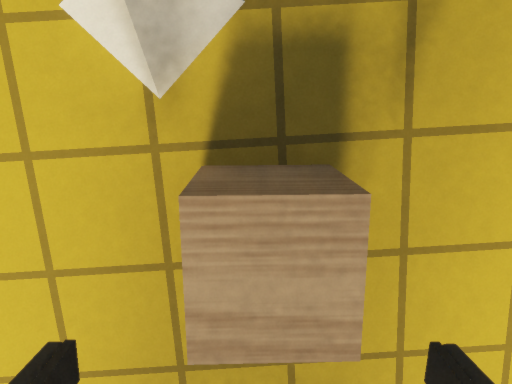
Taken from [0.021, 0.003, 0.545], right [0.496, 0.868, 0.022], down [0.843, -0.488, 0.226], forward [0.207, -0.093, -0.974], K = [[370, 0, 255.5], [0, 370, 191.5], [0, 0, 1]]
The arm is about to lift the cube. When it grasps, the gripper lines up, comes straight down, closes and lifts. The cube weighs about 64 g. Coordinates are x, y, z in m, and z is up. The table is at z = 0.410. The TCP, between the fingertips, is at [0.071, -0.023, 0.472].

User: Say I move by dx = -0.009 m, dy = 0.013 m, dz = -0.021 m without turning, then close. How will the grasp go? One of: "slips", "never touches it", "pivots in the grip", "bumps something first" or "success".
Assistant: success
